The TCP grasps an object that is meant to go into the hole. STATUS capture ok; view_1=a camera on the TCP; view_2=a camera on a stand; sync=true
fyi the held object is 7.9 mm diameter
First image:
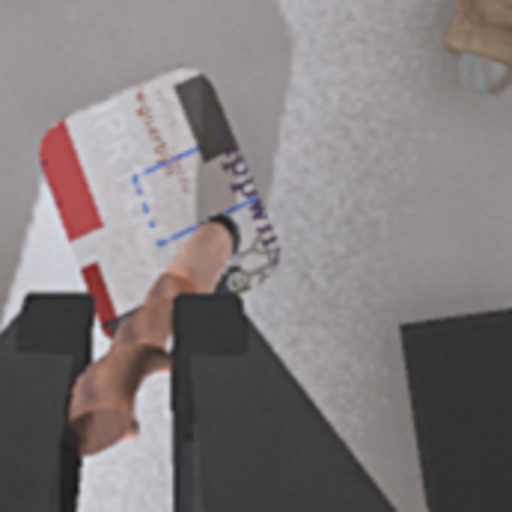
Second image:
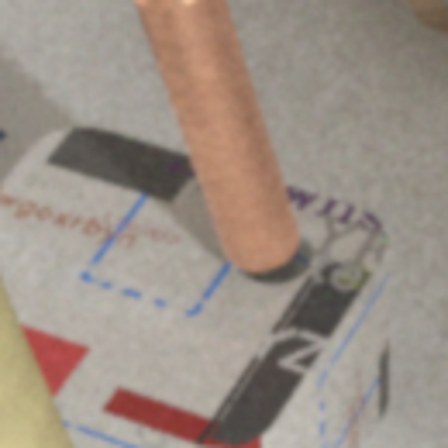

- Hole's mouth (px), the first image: (219, 238)
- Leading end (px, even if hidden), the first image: (211, 244)
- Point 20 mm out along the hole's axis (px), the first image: (230, 261)
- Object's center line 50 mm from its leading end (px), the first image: (164, 319)
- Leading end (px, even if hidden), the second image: (263, 244)
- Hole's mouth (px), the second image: (274, 254)
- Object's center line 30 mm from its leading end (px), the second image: (195, 44)
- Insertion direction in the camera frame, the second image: [0.07, 0.70, 0.71]
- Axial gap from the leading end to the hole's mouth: 0.30 cm
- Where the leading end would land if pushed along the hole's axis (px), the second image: (264, 265)
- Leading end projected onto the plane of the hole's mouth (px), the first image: (210, 241)

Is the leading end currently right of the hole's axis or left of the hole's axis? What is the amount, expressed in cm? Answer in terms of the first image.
Left, 0.18 cm

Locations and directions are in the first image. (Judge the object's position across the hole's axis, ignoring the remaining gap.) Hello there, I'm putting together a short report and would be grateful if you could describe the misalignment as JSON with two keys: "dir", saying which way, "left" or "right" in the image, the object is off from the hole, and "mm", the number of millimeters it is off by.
{"dir": "left", "mm": 1.8}

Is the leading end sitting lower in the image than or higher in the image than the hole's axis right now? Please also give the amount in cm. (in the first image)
Lower, 0.06 cm

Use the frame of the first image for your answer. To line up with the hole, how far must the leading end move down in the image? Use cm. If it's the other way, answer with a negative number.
-0.06

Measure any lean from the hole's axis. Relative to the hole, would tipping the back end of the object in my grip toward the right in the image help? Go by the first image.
Yes

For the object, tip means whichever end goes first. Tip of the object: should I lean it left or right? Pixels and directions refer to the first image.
Left.

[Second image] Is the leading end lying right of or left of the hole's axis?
Left

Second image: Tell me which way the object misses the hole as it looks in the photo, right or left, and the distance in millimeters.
Left, 1.1 millimeters

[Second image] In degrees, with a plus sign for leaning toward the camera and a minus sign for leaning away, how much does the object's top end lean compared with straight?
+7°

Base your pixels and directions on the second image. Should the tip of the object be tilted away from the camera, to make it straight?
No

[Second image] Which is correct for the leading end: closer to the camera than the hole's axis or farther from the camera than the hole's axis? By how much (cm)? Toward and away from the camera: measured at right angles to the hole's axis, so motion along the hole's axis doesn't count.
Closer, 0.15 cm

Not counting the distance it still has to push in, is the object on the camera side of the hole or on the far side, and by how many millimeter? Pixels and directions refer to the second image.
On the camera side, 1.5 mm.
